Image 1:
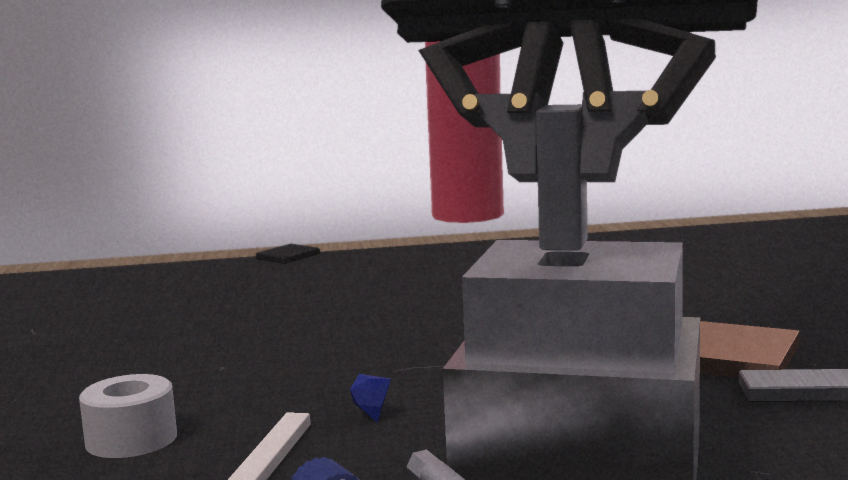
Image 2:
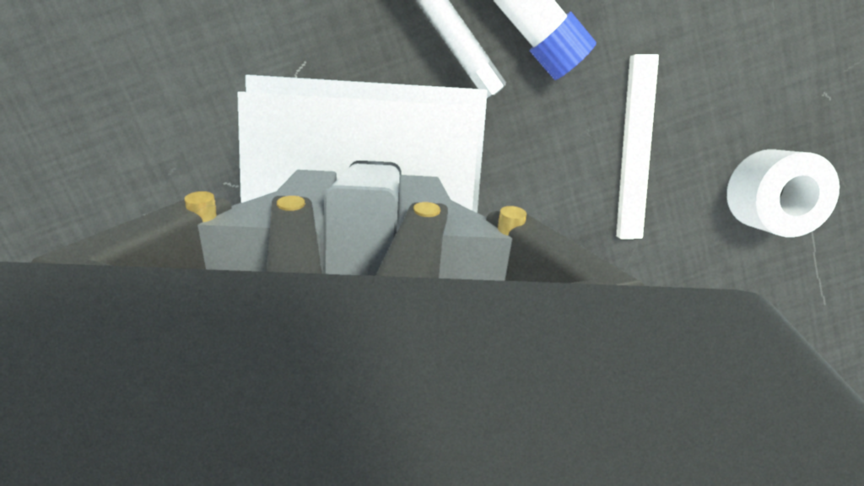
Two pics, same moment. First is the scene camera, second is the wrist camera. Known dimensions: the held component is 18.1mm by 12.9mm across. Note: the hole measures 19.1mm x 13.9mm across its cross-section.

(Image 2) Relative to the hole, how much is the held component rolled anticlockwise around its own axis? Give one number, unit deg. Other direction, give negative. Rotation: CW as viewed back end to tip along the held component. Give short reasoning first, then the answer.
Across its tip, its midline runs from (349, 198) to (396, 201)
Matched to the hole, that would run from (349, 198) to (396, 201)
So it's rolled about 0°
Answer: 0

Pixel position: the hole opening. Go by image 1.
(563, 258)

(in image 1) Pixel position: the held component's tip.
(563, 244)

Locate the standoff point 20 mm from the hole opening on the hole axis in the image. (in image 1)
(562, 194)

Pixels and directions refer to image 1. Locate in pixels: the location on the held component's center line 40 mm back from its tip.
(561, 113)

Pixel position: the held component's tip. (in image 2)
(373, 200)

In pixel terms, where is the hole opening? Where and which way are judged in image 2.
(374, 197)

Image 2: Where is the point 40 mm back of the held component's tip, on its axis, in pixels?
(360, 234)

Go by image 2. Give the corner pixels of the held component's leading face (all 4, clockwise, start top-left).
(350, 165), (397, 167), (395, 233), (348, 231)

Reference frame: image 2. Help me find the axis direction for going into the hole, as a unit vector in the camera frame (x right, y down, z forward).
[-0.05, -0.24, 0.97]

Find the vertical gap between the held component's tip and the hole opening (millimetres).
4.6 mm

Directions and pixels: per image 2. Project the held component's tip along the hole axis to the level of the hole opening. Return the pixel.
(373, 197)

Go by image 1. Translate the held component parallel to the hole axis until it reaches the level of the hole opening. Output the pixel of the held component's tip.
(564, 258)

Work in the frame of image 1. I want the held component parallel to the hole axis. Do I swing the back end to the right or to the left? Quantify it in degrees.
0 degrees

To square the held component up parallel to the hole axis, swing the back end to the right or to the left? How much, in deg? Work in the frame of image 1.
0 degrees
